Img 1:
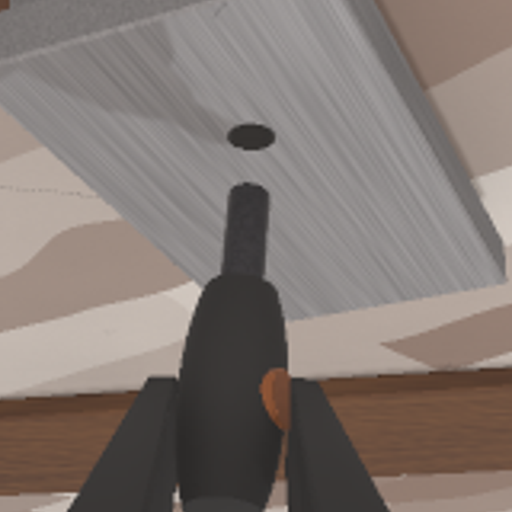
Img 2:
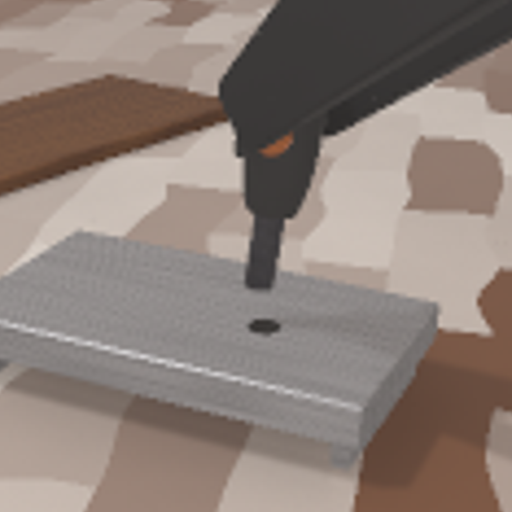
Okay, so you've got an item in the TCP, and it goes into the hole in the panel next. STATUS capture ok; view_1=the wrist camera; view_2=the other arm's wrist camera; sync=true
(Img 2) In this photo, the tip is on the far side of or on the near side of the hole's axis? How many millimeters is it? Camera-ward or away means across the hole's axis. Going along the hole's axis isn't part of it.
Far side, 1.4 mm
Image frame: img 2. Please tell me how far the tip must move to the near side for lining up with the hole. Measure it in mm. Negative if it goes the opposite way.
1.4
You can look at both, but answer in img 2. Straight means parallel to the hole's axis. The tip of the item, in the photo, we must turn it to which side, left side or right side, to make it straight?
right
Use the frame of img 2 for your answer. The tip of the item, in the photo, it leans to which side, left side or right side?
left
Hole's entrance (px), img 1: x=251, y=137
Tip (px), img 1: x=249, y=195
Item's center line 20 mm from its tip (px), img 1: x=235, y=357
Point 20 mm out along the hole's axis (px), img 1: x=249, y=303
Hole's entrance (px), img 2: x=264, y=326
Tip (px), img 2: x=258, y=285
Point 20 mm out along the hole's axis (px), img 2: x=270, y=202
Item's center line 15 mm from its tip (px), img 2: x=273, y=193
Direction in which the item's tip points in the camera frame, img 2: [-0.17, 0.84, 0.52]
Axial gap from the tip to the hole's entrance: 6.2 mm
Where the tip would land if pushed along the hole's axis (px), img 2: x=256, y=322
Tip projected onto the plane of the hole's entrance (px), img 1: x=250, y=146
